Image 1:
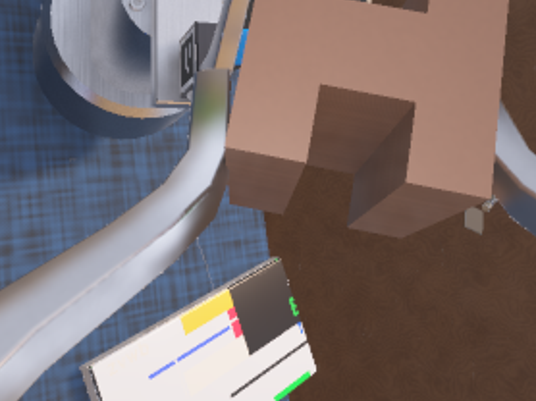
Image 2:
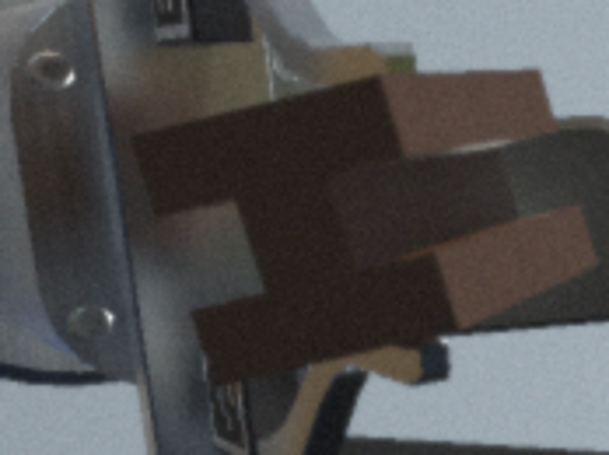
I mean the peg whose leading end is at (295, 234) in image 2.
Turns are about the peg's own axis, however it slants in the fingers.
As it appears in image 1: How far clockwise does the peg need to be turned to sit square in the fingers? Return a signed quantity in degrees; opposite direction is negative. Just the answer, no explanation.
-11

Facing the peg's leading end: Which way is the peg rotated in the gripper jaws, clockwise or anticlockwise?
anticlockwise

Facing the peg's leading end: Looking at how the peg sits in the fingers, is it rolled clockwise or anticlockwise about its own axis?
anticlockwise
